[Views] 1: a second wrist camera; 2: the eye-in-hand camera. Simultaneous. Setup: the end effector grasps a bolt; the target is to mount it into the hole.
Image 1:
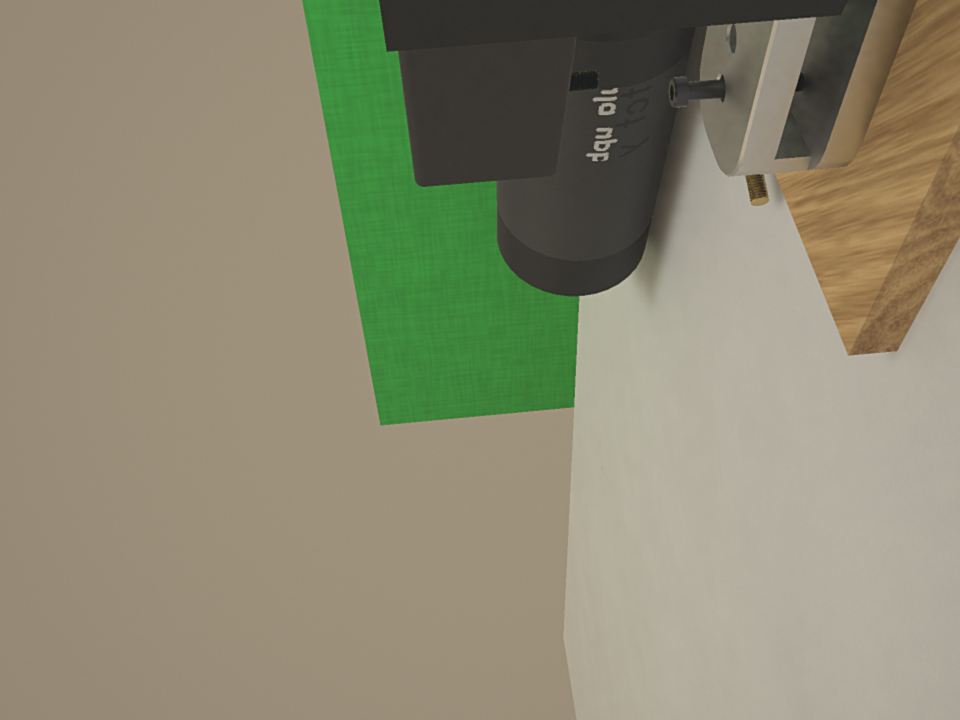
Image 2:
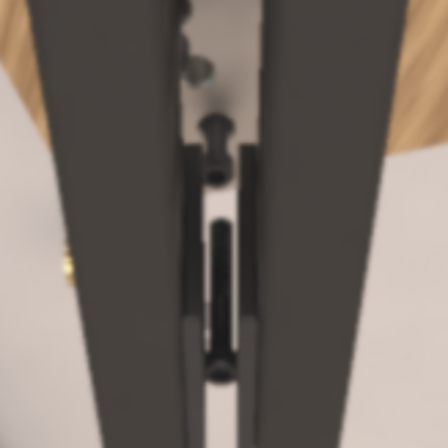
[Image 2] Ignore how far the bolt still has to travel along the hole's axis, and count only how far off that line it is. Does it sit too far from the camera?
Yes.
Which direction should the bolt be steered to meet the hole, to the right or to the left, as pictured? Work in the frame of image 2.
It should be steered to the left.
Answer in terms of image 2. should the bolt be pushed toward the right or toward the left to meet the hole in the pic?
toward the left
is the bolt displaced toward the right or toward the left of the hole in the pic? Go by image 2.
toward the right
